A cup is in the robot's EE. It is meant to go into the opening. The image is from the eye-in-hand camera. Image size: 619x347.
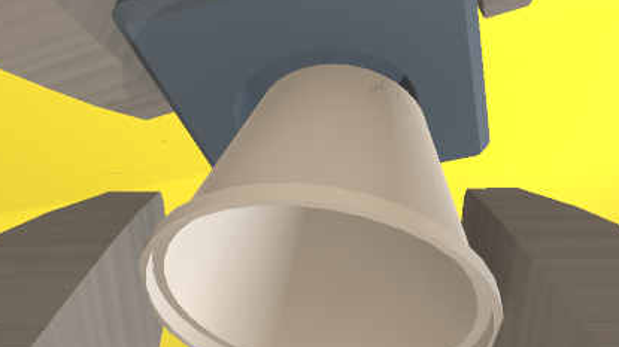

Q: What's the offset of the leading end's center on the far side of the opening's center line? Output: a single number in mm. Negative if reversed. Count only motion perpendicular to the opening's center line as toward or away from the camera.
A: -1

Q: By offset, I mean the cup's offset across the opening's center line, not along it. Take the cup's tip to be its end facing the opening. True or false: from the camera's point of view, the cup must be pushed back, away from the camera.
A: True

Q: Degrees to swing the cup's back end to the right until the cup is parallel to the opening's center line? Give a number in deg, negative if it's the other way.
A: 9.8

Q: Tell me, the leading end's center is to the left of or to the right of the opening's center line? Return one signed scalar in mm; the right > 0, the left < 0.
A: 2

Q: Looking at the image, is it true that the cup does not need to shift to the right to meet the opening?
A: Yes

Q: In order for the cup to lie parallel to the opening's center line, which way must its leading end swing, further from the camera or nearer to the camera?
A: Nearer

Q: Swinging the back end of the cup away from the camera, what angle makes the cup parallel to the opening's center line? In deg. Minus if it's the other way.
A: 5.6

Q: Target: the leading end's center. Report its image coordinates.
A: (340, 131)

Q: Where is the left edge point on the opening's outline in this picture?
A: (235, 124)

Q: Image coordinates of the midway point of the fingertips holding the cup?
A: (314, 234)

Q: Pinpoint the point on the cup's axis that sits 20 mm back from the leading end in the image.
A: (325, 234)

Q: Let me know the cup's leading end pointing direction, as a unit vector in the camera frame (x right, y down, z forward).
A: [0.13, -0.58, 0.81]

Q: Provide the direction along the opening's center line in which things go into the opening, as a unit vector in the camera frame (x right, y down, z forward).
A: [-0.05, -0.65, 0.76]

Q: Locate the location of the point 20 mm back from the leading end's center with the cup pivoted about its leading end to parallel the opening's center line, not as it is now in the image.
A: (351, 242)

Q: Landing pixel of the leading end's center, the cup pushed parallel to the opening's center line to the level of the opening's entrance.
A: (338, 111)
